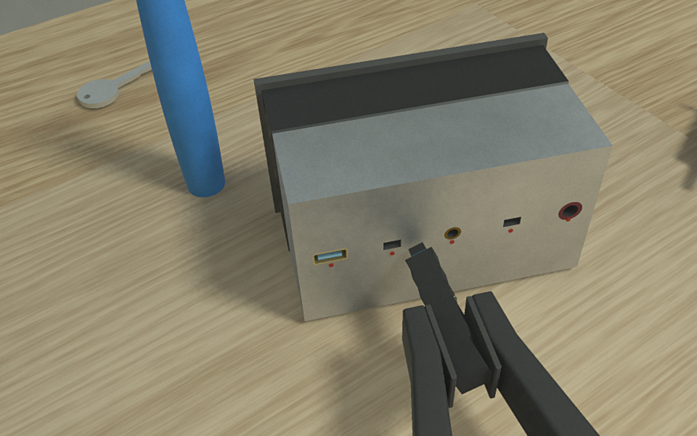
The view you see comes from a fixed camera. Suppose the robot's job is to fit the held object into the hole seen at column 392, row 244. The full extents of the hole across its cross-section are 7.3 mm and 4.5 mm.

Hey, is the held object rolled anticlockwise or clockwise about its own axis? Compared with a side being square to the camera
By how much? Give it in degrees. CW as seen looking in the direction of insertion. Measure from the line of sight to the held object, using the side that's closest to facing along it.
anticlockwise, 6°

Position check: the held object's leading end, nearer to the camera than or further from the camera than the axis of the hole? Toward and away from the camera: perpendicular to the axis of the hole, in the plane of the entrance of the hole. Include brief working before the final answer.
Leading end at [416, 247], hole at [392, 244]
Gap along the axis ≈ 1.9 mm
Pushed straight in, it lands at [415, 244]
Its miss has a component of 7.5 px further from the camera
Scale that way ≈ 1.59 px/mm
Offset = 7.5 / 1.59 = 4.7 mm
Final answer: further

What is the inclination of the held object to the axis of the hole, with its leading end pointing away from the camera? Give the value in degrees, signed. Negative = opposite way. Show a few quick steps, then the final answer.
If it were straight, the held object would be seen about 51° from end-on
It's seen about 51° from end-on
Its back end leans 51 - 51 = 0°
Final answer: 0

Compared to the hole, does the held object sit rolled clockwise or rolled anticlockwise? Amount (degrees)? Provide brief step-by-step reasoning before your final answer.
Across its leading end, its midline runs from [409, 251] to [424, 244]
Matched to the hole, that would run from [409, 249] to [424, 246]
So it's rolled about 22° anticlockwise
Final answer: anticlockwise, 22°

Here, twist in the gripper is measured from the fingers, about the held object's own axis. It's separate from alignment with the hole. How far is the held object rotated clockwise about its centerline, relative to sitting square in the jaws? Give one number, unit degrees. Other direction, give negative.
-22
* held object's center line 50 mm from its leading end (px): [461, 349]
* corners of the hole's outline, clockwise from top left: [383, 242], [401, 239], [401, 246], [383, 250]
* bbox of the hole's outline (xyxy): [383, 239, 401, 250]
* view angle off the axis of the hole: 50°
